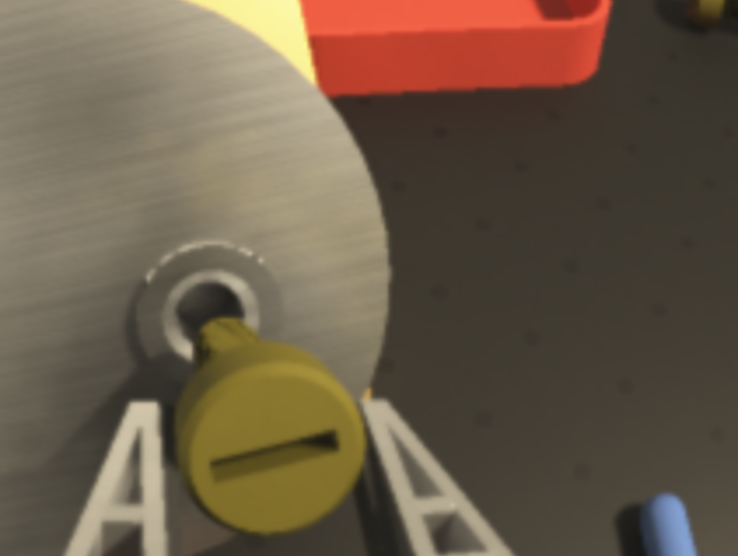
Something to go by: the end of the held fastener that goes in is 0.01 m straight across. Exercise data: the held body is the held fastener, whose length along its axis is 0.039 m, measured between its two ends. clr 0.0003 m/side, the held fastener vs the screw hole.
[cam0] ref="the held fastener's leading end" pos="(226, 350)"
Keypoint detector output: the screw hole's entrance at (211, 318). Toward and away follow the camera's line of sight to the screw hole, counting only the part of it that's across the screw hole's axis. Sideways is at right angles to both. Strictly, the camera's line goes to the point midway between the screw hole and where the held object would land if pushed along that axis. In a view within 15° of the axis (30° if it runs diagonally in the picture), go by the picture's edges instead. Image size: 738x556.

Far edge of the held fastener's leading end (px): (239, 379)
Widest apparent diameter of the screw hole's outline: 70 px
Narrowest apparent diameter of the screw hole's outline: 67 px
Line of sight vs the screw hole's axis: 16°
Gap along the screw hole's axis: 9.9 mm
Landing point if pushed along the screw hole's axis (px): (218, 332)
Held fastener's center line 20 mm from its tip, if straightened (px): (247, 397)
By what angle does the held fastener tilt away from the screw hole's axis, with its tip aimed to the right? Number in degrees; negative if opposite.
0
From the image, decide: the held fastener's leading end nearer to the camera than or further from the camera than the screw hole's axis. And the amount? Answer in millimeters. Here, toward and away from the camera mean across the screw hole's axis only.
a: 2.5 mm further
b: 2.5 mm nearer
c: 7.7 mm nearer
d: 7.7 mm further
a
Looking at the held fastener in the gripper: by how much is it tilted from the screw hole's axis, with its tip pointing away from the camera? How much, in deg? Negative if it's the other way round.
0
